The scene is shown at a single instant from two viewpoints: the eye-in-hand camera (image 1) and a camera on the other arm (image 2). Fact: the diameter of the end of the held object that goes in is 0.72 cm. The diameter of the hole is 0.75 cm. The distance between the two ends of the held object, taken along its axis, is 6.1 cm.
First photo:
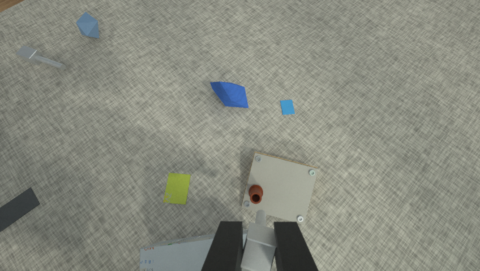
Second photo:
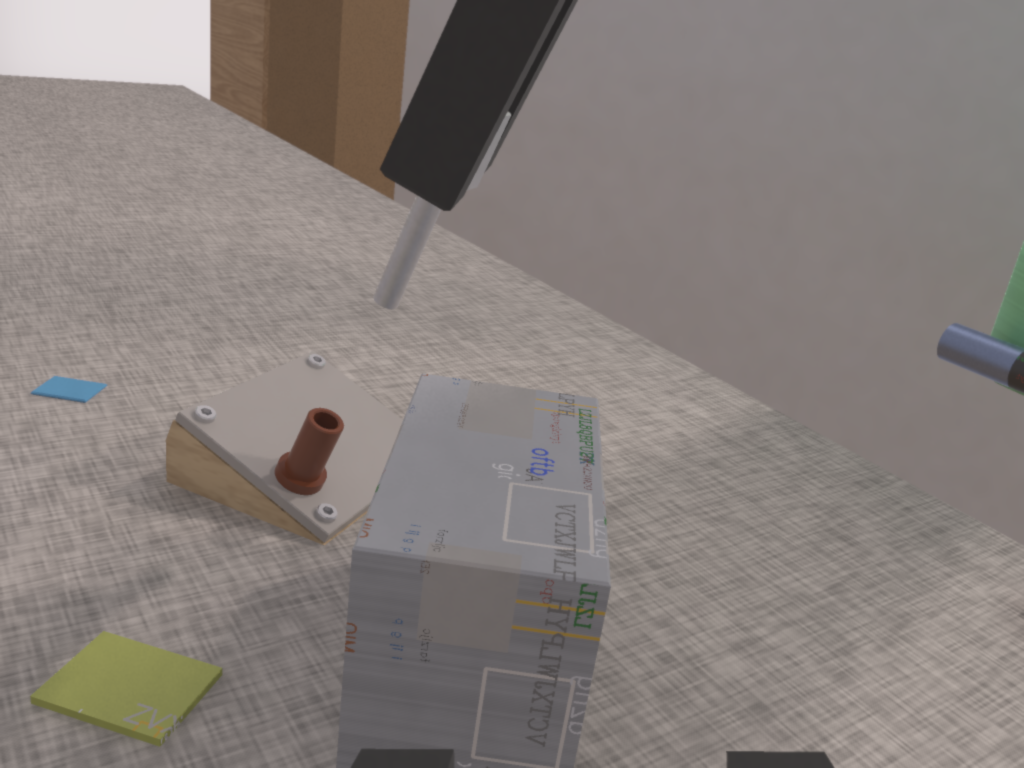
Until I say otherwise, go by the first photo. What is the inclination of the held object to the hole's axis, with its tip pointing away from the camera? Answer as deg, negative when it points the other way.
+1

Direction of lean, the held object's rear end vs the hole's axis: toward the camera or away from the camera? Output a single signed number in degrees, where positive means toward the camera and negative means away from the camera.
+1

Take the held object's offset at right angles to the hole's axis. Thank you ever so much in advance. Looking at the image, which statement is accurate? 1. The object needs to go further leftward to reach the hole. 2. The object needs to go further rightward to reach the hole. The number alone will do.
1

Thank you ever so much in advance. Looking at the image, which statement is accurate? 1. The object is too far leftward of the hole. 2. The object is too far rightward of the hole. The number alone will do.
2
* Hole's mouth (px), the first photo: (255, 198)
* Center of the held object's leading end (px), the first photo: (261, 214)
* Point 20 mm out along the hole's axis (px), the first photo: (255, 205)
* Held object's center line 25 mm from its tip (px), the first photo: (260, 227)
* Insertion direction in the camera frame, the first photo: [0.07, 0.00, 1.00]
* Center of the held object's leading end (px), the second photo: (385, 301)
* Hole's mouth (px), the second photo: (326, 419)
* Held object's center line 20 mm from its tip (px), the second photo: (412, 240)
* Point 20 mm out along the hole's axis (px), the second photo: (351, 367)
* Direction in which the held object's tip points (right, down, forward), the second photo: [-0.42, 0.74, 0.53]
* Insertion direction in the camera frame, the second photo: [-0.45, 0.75, 0.49]
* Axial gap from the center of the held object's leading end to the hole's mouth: 41.6 mm
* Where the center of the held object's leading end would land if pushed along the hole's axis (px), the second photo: (331, 413)
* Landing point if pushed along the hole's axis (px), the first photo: (260, 198)

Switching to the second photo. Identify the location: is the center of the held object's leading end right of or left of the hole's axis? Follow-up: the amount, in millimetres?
0.6 mm right

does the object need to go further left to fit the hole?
yes

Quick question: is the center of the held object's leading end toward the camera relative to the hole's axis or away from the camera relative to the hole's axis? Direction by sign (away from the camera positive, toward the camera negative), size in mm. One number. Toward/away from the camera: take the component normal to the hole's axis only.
+3.9

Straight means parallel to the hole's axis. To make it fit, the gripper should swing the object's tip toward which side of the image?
Left

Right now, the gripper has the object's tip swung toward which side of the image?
Right
